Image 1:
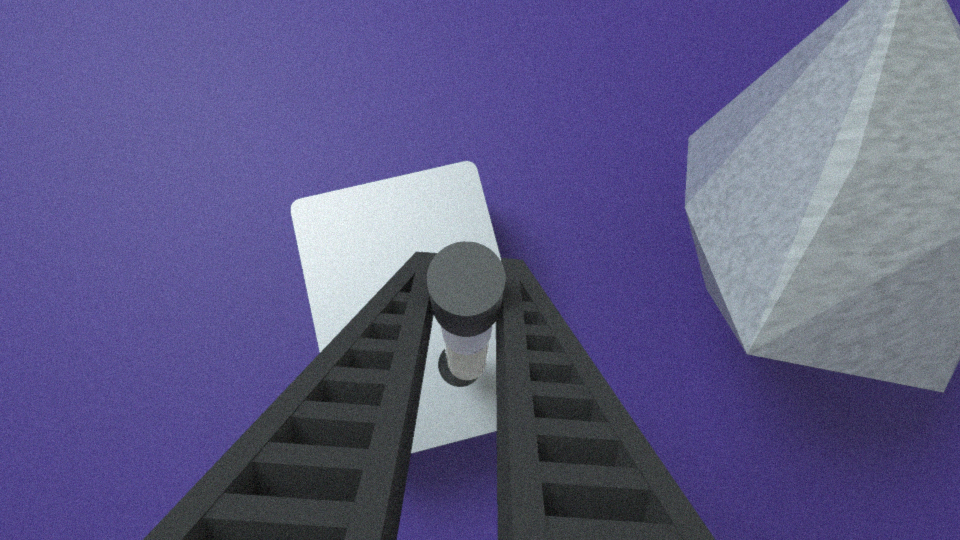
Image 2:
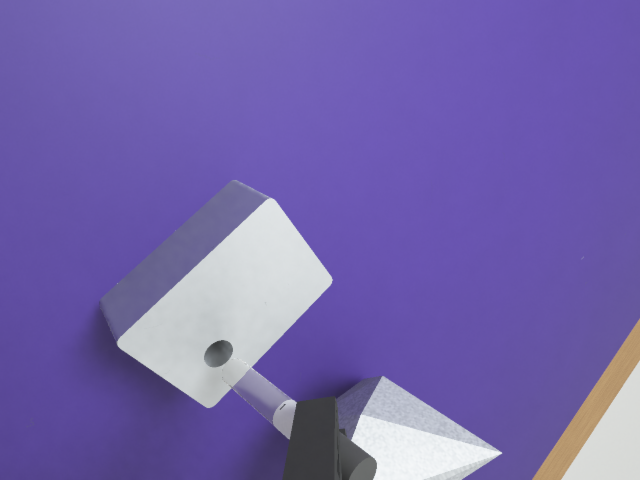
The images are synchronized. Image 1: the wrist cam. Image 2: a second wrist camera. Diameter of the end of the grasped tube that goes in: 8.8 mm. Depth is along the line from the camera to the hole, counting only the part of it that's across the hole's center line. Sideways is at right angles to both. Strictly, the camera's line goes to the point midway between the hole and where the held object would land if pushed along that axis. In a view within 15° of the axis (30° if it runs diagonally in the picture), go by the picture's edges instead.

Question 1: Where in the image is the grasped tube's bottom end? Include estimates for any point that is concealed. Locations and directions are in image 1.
(467, 361)
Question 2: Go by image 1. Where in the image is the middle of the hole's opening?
(460, 364)
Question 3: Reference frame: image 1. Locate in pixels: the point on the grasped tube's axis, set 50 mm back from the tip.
(466, 298)
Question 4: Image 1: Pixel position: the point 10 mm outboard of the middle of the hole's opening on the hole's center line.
(460, 362)
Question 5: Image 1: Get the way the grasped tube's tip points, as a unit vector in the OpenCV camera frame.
[-0.02, 0.32, 0.95]
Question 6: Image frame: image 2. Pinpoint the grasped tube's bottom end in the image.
(231, 369)
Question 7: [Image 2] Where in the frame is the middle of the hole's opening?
(218, 353)
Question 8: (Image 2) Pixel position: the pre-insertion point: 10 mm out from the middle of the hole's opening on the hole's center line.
(230, 369)
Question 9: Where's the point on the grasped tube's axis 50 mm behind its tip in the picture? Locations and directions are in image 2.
(333, 454)
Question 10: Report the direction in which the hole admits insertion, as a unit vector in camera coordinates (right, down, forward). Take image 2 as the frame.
[-0.57, -0.33, 0.75]
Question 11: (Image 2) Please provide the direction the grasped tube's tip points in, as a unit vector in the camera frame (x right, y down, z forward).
[-0.66, -0.24, 0.71]
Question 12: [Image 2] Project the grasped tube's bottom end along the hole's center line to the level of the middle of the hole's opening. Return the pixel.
(221, 356)
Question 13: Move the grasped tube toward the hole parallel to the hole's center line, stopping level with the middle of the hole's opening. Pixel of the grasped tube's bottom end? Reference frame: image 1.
(466, 362)
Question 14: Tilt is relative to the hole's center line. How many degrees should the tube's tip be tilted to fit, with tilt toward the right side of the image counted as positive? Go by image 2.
8°
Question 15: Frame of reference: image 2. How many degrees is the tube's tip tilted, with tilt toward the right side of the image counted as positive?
-8°
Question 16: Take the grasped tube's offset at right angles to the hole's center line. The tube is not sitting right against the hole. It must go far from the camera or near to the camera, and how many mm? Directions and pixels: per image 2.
Near to the camera, by 1.6 mm.
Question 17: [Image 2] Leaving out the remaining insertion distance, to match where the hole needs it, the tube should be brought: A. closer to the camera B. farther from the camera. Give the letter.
A
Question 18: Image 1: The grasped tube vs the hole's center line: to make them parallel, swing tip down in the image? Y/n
No
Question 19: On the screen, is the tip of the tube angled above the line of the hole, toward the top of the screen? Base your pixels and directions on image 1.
No
